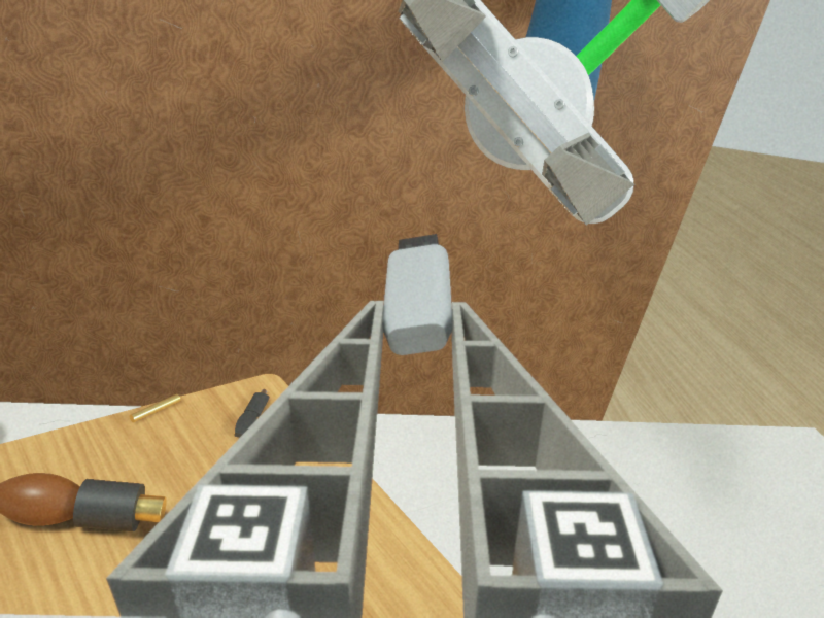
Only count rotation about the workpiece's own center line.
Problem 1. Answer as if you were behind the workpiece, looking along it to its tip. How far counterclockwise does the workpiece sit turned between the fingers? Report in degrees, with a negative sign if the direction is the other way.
11
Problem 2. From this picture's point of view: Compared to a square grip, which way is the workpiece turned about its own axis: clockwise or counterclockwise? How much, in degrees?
11° counterclockwise
